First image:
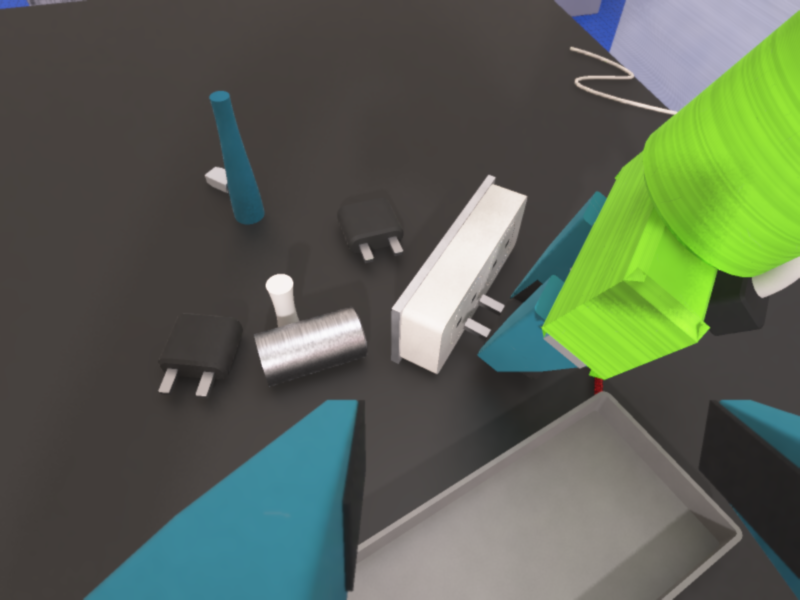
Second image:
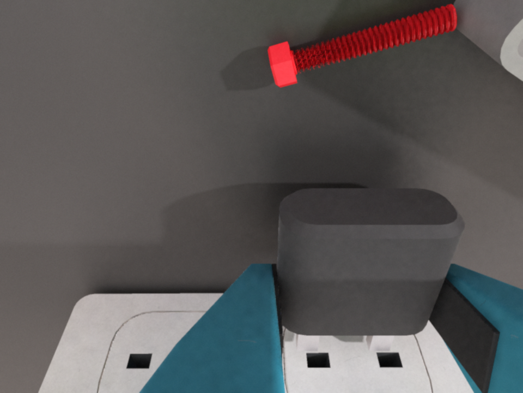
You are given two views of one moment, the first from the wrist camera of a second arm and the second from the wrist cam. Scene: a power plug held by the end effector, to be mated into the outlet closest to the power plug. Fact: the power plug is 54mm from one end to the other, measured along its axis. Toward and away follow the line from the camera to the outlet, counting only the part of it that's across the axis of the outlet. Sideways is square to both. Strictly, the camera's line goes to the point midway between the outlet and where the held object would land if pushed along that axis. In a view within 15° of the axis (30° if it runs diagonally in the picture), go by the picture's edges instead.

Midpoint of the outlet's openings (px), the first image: [466, 309]
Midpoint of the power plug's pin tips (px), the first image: [472, 310]
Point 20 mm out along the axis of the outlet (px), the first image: [496, 322]
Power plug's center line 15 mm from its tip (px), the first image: [494, 322]
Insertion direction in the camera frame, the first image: [-0.87, -0.39, 0.29]
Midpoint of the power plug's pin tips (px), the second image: [341, 346]
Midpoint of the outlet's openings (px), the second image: [353, 360]
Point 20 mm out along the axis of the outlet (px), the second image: [365, 326]
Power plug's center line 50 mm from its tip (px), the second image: [368, 217]
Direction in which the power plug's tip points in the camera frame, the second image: [0.00, 0.83, 0.56]
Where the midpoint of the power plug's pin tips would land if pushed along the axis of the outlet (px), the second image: [340, 350]
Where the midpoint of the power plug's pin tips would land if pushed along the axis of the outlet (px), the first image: [468, 309]
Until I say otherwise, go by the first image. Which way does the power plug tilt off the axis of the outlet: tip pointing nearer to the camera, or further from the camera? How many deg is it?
Nearer, 5°
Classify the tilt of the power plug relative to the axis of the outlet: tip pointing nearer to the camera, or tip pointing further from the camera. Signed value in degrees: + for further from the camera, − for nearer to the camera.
-5
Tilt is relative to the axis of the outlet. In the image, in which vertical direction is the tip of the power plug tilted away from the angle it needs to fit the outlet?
Up
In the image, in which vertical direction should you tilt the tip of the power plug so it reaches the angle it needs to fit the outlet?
Down
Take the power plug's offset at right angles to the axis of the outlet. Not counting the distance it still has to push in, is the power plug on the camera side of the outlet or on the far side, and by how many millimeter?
On the far side, 4.6 mm.
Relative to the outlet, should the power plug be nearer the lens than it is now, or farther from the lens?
Nearer
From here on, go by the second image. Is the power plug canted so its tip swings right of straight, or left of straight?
Right
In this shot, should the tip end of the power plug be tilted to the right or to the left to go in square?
It should be tilted to the left.
